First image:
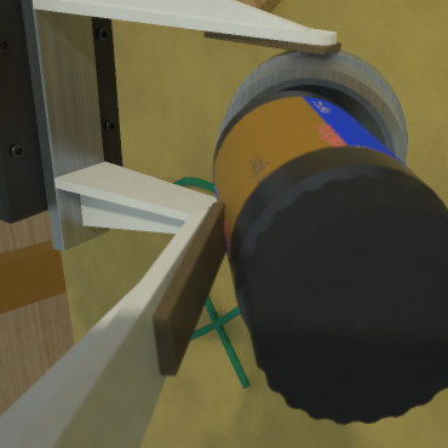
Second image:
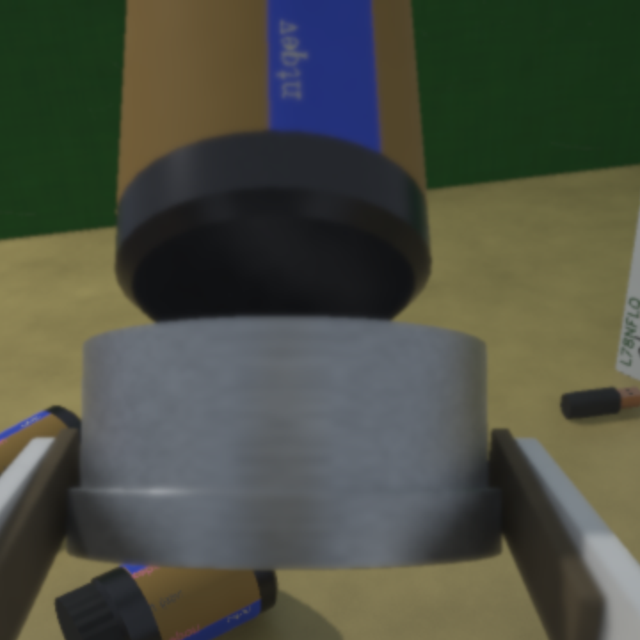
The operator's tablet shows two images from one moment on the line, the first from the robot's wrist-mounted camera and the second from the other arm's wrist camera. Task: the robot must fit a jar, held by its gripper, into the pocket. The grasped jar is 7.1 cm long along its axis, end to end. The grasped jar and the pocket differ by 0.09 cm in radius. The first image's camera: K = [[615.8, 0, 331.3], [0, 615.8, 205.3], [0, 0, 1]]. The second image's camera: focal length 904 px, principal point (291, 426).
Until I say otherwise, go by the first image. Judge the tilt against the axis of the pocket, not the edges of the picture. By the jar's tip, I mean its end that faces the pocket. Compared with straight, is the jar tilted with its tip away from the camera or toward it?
It's tilted with its tip away from the camera.
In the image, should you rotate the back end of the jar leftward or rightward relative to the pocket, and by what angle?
Leftward, 15.6°
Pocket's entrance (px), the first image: (310, 163)
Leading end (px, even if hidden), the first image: (289, 165)
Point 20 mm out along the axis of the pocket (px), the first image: (303, 192)
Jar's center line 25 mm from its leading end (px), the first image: (311, 203)
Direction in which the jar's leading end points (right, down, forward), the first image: [-0.24, -0.37, 0.90]
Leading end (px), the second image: (274, 293)
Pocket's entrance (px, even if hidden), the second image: (284, 352)
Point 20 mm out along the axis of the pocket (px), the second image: (284, 192)
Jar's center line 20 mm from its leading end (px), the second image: (271, 151)
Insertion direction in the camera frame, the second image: [0.00, 1.00, -0.06]
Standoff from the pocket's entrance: 6.3 mm
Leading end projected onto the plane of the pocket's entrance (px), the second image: (274, 346)
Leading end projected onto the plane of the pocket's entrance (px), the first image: (292, 157)
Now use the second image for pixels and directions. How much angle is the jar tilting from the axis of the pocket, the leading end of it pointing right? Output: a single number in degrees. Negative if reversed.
1.0
